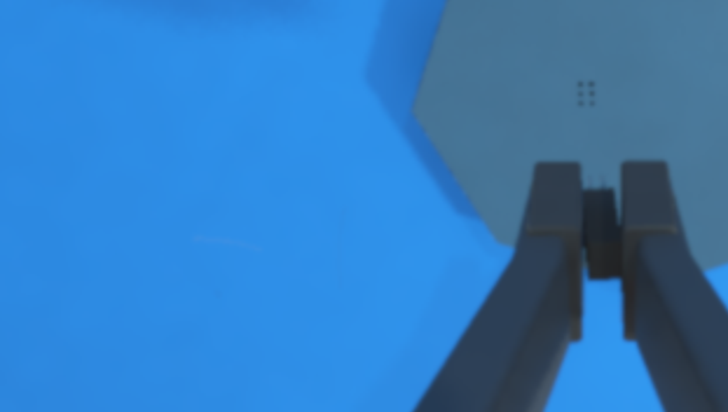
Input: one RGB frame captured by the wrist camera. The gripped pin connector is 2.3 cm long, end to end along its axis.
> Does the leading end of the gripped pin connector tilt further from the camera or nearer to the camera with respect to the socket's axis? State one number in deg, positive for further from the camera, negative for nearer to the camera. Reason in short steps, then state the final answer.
Leading end at (596, 187)
20 mm back along its center line: (603, 253)
If it were straight, that would be at (596, 255)
The difference has a component of 2.2 px nearer to the camera
At about 4.36 px/mm, that's 2.2 / 4.36 = 0.5 mm
Its tail end leans asin(0.5 / 20) = 1° that way, so its leading end points further from the camera
Answer: 1
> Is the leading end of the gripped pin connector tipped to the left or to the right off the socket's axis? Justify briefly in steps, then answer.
Leading end at (596, 187)
20 mm back along its center line: (603, 253)
If it were straight, that would be at (596, 255)
The difference has a component of 7.1 px to the right
At about 5.7 px/mm, that's 7.1 / 5.7 = 1.2 mm
Its tail end leans asin(1.2 / 20) = 3° that way, so its leading end points to the left
Answer: left
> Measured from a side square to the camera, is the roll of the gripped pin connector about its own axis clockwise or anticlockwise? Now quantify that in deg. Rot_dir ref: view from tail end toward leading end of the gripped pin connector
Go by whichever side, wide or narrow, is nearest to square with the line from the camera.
5° clockwise
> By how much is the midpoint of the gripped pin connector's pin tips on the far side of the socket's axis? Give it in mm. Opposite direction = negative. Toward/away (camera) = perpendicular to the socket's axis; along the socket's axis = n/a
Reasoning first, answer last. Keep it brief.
Leading end at (596, 187), socket at (585, 94)
Gap along the axis ≈ 34.9 mm
Pushed straight in, it lands at (595, 96)
Its miss has a component of 2.6 px further from the camera
Scale that way ≈ 3.75 px/mm
Offset = 2.6 / 3.75 = 0.7 mm
Answer: 0.7
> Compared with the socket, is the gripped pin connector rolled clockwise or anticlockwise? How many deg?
1° clockwise
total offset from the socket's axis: 2.4 mm
